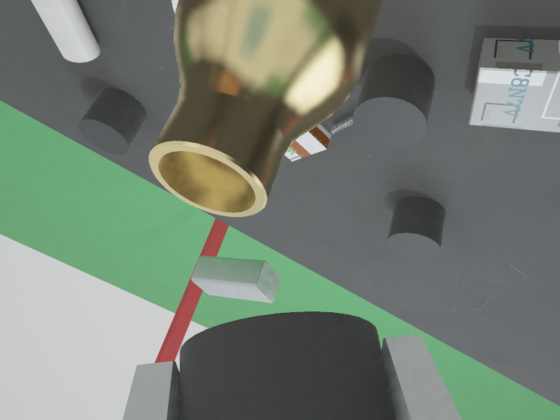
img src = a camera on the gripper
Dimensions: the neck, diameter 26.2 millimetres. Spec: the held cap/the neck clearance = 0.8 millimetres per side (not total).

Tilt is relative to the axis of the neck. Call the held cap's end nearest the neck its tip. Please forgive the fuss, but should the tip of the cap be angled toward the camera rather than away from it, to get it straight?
Yes
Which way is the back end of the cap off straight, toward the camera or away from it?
Toward the camera, by 6.2°.
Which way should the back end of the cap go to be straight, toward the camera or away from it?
Away from the camera, by 6.2°.
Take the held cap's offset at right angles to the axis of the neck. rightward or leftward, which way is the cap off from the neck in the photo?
rightward
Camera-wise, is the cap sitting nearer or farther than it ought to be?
nearer
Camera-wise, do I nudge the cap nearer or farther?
farther
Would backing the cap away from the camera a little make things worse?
No
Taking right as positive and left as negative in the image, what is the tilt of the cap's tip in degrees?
-21.8°
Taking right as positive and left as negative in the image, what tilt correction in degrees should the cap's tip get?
21.8°
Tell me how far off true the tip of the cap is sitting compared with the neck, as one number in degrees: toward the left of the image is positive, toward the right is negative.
21.8°
